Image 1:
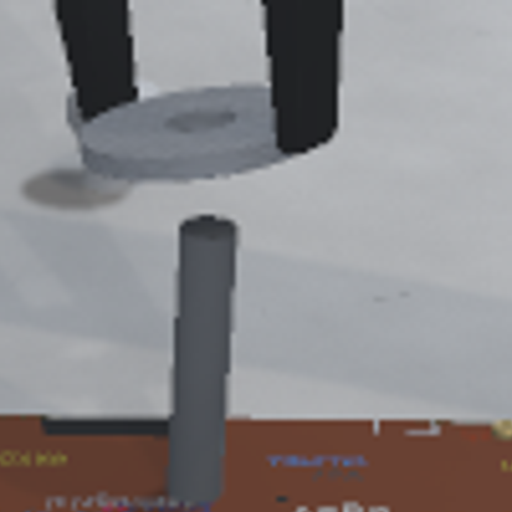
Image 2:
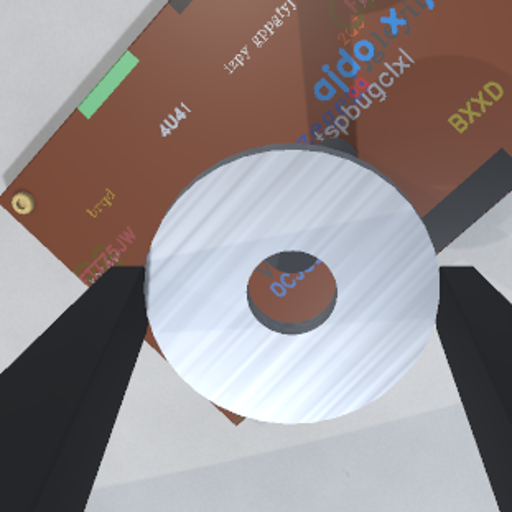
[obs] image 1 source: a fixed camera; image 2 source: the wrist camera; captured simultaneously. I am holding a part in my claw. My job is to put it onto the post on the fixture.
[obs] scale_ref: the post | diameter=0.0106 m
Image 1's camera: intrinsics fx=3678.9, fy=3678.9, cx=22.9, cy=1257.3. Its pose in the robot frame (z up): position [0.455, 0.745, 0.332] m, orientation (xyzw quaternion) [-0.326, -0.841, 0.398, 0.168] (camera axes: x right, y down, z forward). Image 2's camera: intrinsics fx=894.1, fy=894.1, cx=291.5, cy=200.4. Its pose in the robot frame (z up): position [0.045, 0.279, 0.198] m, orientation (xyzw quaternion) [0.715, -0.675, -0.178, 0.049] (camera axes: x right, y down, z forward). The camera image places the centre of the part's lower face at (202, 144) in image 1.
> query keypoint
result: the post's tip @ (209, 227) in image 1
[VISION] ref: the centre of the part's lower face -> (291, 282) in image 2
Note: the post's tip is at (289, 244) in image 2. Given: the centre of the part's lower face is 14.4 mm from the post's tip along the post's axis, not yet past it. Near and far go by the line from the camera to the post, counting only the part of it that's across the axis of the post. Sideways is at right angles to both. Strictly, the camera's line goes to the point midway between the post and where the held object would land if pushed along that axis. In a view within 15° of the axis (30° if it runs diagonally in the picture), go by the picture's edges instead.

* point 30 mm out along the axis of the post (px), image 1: (218, 65)
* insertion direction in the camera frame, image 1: [-0.02, 0.78, 0.63]
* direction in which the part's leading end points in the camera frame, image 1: [0.13, 0.84, 0.53]
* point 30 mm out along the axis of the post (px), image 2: (248, 321)
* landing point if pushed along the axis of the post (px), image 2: (308, 248)
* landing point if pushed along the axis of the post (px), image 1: (198, 221)
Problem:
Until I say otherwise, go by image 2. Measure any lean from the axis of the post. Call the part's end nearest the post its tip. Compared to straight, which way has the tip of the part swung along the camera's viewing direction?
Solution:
Away from the camera
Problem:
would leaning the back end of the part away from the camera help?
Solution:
yes
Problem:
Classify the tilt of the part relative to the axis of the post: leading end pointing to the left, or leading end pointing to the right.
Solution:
left
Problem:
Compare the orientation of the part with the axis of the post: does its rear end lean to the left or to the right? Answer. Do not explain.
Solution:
right
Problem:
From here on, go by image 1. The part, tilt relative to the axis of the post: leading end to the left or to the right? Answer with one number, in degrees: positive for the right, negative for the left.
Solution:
+9
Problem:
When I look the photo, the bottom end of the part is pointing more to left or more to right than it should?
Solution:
right
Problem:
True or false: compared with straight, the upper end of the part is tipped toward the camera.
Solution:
False
